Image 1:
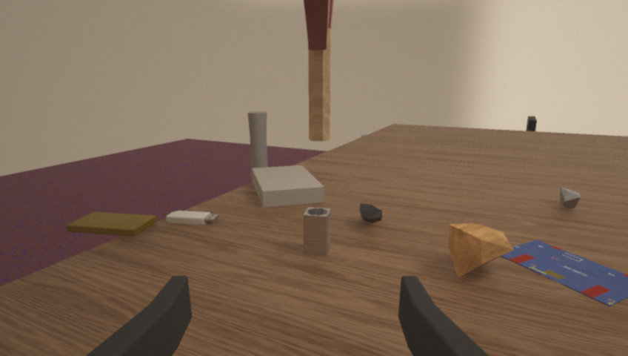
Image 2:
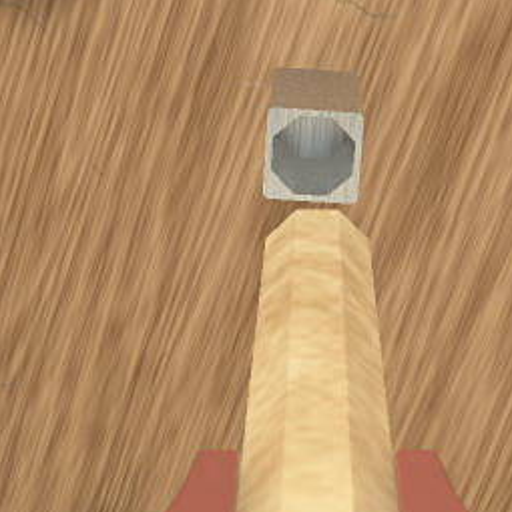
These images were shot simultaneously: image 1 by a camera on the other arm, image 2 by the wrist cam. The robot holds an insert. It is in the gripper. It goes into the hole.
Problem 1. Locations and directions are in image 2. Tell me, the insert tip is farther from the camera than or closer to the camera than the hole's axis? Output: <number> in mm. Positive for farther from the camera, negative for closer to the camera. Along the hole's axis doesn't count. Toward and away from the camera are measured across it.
-2
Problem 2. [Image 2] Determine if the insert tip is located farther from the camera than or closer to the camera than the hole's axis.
Closer
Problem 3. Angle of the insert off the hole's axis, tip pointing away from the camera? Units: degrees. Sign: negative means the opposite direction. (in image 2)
0
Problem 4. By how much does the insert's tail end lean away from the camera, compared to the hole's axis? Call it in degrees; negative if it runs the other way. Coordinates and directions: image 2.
0
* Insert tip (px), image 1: [319, 139]
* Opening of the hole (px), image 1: [317, 211]
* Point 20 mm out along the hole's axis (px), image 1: [317, 187]
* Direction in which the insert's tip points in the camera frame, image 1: [0.01, 0.96, 0.26]
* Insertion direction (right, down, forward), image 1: [0.00, 0.96, 0.26]
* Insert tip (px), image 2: [317, 258]
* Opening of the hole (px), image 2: [313, 156]
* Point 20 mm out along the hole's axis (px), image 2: [312, 189]
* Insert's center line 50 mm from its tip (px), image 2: [317, 427]
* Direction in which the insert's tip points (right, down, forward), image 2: [0.00, -0.27, 0.96]
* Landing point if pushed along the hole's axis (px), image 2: [317, 146]
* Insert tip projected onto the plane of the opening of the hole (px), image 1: [319, 212]
